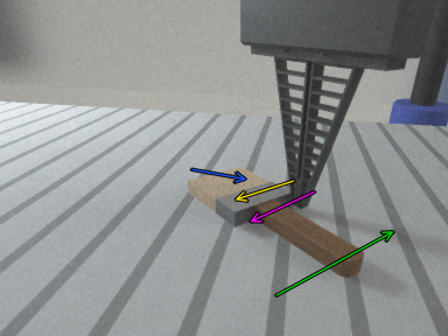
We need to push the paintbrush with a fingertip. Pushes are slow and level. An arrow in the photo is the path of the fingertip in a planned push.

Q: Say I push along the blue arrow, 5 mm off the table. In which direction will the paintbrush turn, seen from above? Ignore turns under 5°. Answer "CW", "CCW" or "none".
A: CW
